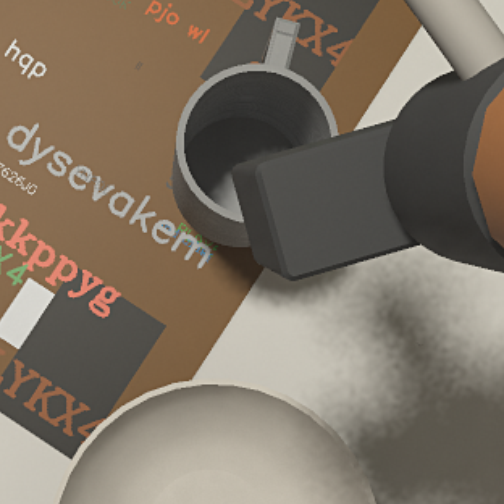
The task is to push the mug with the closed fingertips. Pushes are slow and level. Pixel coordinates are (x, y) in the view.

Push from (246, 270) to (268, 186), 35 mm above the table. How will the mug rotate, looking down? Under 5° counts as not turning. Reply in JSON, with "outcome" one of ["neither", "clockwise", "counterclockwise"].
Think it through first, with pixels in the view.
In the view, it goes mostly up.
The center of mass is at (249, 153).
The push's line passes right of the center of mass.
Pushing up, right of the center of mass, turns it counterclockwise.
Answer: {"outcome": "counterclockwise"}
